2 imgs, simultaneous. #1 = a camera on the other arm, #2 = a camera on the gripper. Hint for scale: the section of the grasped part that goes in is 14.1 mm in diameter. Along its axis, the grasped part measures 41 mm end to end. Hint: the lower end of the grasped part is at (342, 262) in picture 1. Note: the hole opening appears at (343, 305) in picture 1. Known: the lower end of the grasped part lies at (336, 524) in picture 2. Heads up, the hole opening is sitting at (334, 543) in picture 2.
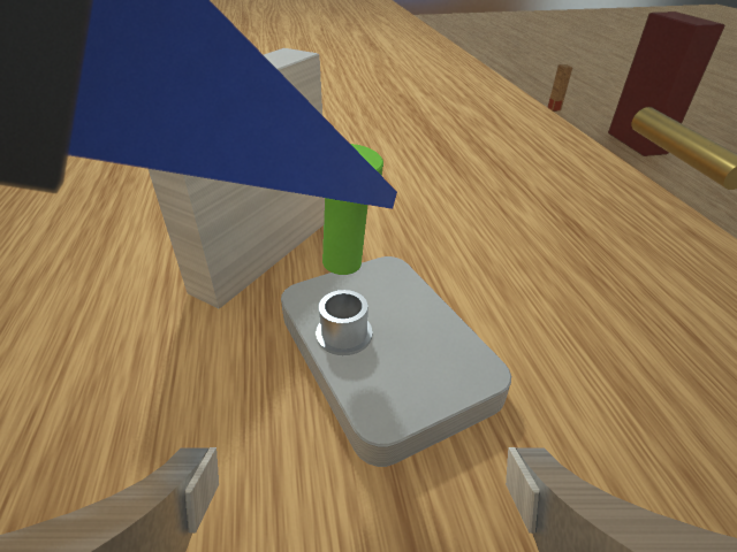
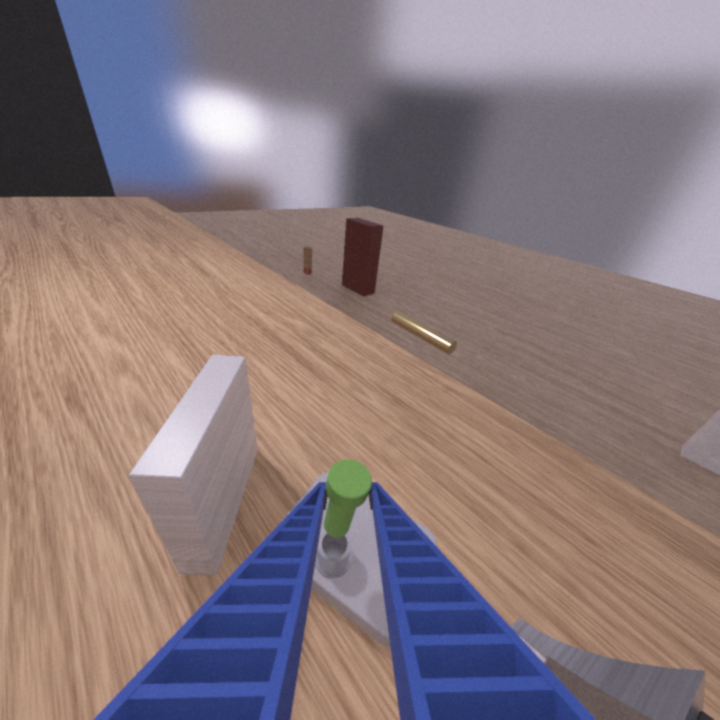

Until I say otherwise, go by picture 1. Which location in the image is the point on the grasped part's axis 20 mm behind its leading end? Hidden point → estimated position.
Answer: (345, 215)
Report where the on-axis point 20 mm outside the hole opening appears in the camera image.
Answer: (342, 265)
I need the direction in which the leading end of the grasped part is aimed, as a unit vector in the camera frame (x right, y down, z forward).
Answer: [-0.09, 0.74, 0.66]
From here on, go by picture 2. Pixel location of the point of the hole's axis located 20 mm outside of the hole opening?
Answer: (336, 525)
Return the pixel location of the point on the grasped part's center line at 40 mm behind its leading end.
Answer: (349, 478)
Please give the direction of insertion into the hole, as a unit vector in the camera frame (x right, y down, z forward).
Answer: [-0.10, 0.82, 0.56]
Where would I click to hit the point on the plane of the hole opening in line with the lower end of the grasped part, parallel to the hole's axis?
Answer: (334, 543)
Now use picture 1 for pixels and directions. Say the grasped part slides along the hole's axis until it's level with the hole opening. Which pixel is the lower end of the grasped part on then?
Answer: (343, 305)
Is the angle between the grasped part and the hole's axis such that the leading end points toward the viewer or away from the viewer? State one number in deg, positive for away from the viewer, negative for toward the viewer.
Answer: +3
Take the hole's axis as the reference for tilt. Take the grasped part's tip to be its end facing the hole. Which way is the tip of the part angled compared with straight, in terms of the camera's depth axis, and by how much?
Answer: Away from the camera, 3°
